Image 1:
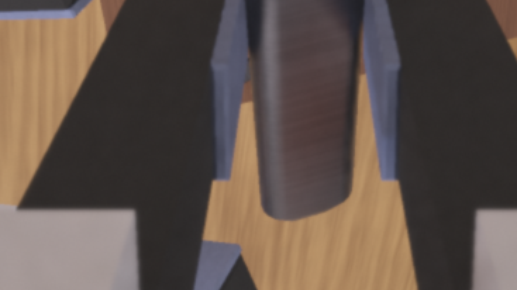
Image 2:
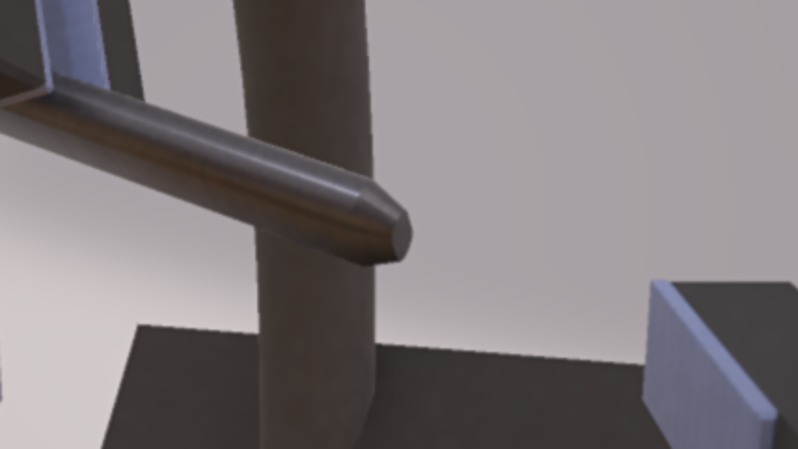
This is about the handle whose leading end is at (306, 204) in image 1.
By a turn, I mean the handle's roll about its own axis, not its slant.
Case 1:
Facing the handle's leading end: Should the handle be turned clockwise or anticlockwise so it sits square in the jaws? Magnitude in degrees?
17° anticlockwise
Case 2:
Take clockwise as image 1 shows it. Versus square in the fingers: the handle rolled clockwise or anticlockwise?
anticlockwise
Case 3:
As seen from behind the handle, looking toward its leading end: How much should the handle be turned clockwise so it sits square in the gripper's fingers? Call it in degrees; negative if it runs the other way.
17
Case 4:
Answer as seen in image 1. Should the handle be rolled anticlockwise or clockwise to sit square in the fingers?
clockwise
